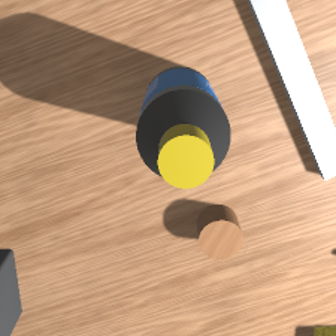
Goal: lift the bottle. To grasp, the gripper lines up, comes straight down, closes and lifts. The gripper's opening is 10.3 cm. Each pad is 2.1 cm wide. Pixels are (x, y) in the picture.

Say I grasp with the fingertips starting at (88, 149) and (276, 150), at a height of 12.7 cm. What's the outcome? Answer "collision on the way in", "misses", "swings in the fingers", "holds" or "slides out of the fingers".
holds
